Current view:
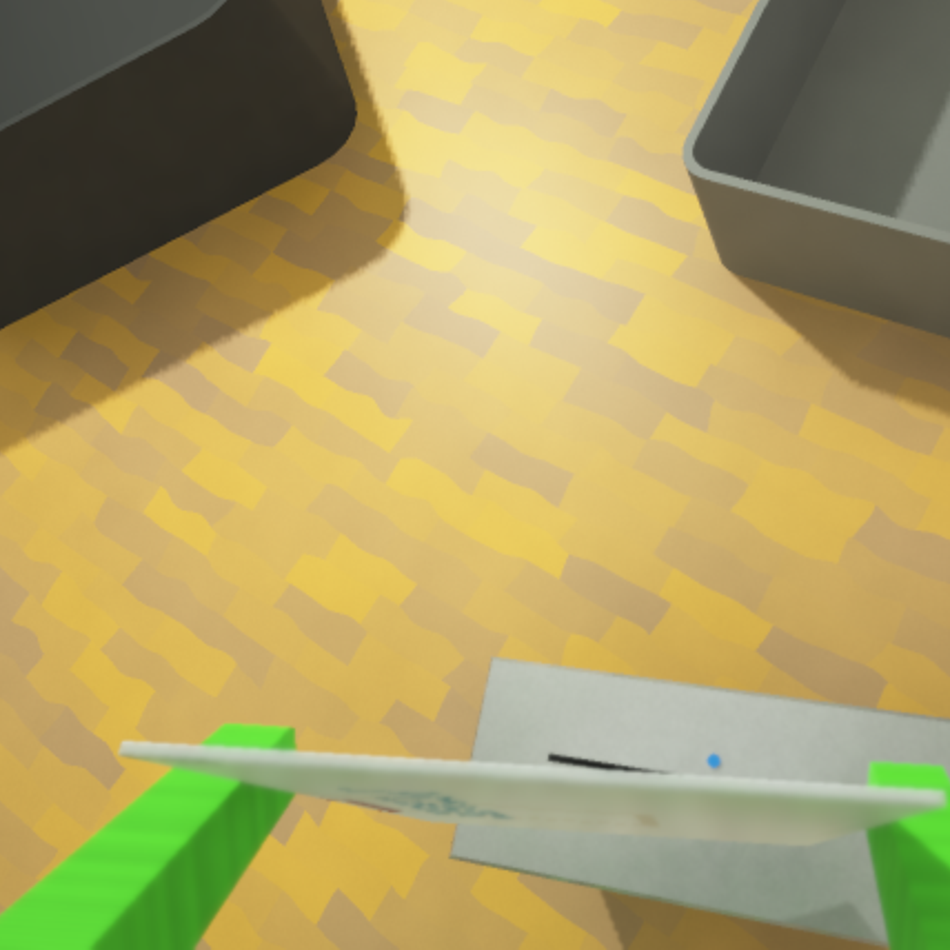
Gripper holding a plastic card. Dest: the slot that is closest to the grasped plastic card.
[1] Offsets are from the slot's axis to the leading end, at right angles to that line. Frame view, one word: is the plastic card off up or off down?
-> down
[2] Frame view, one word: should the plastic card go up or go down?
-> up
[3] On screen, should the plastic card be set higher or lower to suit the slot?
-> higher
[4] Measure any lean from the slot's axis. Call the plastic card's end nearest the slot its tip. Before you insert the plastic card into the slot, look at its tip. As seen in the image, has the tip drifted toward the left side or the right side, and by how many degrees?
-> The left side, 12 degrees
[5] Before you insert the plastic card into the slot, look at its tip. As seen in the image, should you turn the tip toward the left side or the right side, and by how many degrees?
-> The right side, 12 degrees
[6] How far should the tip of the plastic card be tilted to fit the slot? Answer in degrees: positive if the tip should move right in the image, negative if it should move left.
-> +12°
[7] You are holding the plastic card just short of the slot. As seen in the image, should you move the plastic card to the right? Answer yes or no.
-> Yes
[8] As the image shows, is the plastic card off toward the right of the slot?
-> No
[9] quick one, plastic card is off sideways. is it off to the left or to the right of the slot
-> to the left
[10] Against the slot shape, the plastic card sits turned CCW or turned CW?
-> CCW
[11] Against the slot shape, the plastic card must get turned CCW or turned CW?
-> CW
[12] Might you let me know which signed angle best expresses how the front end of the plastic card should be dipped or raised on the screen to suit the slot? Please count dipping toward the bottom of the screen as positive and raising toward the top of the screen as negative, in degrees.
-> -2°
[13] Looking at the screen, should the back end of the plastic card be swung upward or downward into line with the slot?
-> downward
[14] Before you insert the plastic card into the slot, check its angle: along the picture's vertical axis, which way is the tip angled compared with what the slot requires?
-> Down
